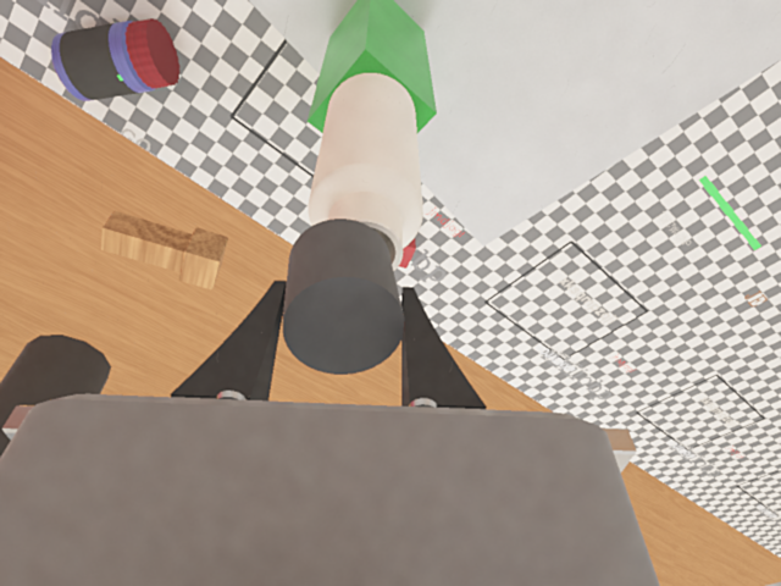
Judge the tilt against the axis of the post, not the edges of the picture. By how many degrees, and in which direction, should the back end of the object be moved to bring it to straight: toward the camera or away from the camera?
10°, away from the camera

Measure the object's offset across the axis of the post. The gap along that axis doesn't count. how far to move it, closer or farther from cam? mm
closer, 1.9 mm

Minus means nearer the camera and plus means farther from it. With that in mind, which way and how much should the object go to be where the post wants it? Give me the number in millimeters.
-1.9 mm

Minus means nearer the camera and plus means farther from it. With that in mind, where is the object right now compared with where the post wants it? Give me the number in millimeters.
+1.9 mm

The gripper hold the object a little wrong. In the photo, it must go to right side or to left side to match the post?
Right side

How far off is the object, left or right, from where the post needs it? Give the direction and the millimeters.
6.5 mm left

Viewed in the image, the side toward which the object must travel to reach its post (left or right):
Right

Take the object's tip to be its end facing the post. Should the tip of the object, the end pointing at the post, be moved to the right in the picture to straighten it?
Yes
